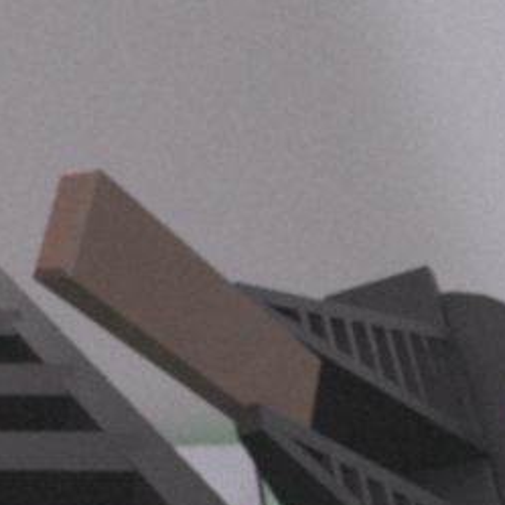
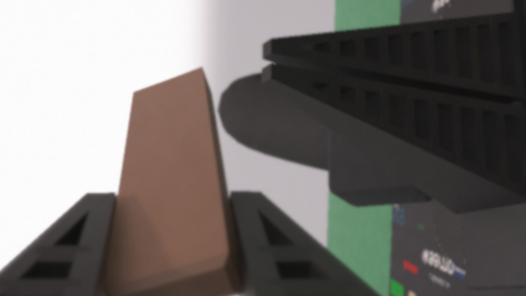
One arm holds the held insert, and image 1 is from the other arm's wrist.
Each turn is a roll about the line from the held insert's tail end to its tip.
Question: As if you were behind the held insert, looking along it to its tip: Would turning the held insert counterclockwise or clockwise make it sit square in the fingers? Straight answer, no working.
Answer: clockwise
